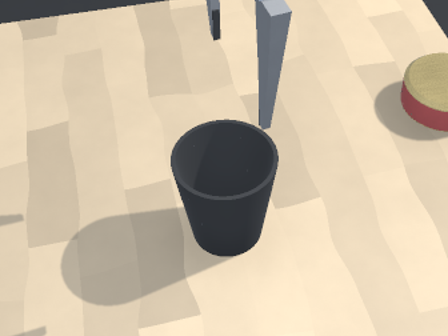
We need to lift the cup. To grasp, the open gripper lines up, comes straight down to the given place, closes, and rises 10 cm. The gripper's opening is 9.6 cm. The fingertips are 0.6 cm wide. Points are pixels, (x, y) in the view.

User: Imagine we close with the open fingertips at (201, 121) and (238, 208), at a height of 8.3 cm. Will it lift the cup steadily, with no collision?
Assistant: Yes.
